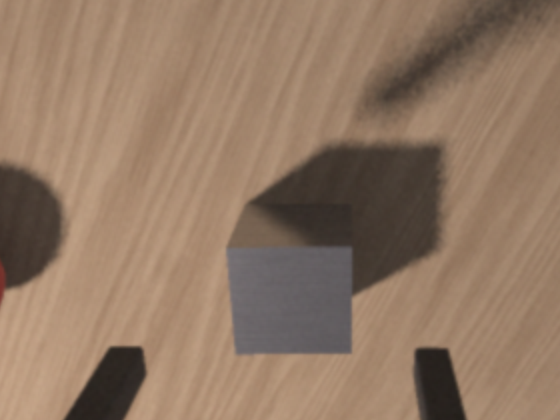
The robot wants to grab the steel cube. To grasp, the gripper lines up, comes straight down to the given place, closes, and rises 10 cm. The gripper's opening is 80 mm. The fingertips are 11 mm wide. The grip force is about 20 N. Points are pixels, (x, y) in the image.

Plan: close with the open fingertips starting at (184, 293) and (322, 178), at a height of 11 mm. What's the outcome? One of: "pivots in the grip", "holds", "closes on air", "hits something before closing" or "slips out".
slips out
